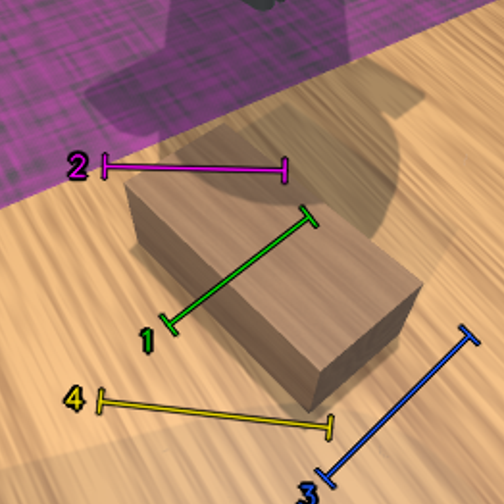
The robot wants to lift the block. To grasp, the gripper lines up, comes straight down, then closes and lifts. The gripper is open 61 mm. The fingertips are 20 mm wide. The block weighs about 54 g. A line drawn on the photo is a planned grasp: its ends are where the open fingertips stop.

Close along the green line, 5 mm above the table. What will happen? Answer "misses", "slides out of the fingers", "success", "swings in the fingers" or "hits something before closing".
success
